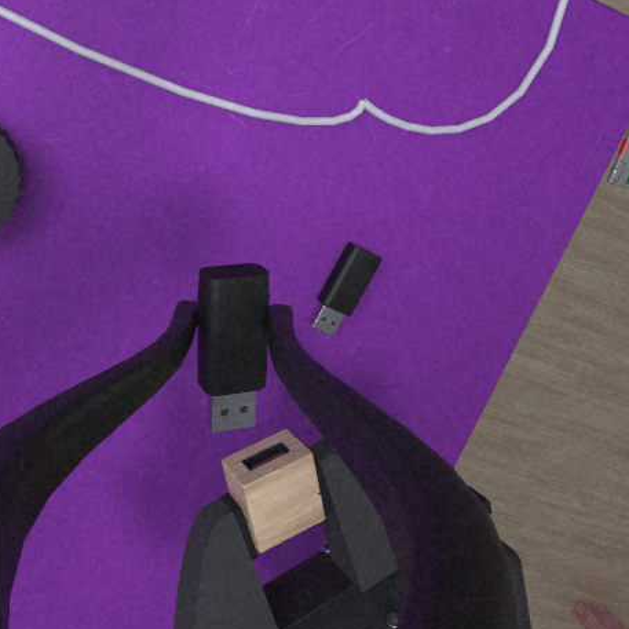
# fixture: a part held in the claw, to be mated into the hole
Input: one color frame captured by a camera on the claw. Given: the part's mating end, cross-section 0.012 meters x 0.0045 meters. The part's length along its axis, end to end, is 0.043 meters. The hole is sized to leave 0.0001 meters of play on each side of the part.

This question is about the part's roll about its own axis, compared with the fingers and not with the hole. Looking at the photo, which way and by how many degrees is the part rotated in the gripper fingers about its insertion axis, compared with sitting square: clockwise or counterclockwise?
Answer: counterclockwise, 24°
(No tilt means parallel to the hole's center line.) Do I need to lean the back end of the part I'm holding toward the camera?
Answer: Yes.
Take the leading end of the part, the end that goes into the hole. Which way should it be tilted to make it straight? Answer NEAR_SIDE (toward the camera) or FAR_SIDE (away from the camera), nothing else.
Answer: FAR_SIDE
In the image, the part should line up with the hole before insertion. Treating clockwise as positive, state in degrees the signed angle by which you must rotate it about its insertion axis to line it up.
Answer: -6°
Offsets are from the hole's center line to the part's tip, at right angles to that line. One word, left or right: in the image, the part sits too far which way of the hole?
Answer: left
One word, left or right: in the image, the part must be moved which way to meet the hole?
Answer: right
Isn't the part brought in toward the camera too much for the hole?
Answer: No
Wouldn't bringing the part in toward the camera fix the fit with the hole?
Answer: Yes
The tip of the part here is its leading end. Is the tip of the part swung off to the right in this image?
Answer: No.
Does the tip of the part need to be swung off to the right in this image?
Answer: Yes.
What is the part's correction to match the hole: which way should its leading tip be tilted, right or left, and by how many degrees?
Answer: Right, 13 degrees
